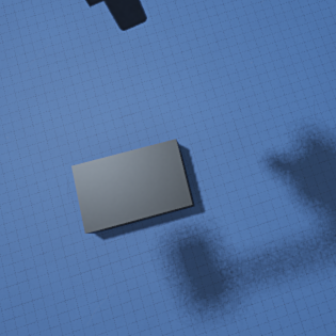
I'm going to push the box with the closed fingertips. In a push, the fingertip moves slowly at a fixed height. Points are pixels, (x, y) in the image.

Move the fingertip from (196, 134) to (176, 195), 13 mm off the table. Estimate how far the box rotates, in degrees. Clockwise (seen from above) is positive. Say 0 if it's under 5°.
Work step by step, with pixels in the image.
In the image, it goes mostly down.
The center of mass is at (134, 186).
The push's line passes right of the center of mass.
Pushing down, right of the center of mass, turns it clockwise.
Answer: 19
